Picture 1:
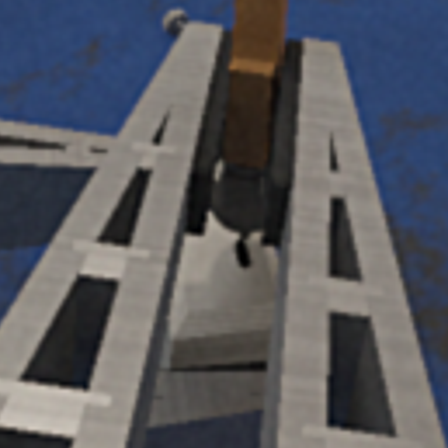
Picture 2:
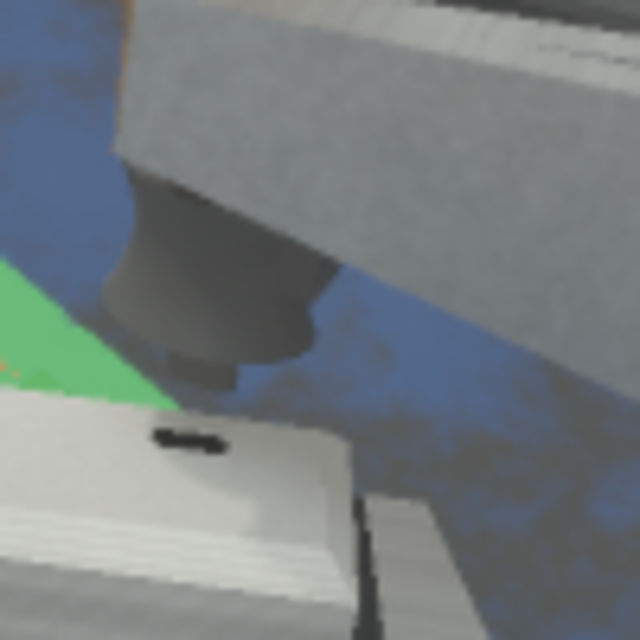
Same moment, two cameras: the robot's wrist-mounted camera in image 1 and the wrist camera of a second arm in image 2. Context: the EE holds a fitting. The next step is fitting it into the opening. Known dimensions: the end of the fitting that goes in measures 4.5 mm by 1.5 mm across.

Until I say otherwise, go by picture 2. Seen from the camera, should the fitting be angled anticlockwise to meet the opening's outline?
Yes

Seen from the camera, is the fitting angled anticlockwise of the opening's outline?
No

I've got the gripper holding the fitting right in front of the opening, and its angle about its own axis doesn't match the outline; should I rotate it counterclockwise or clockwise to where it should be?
Rotate it 21.5° counterclockwise.
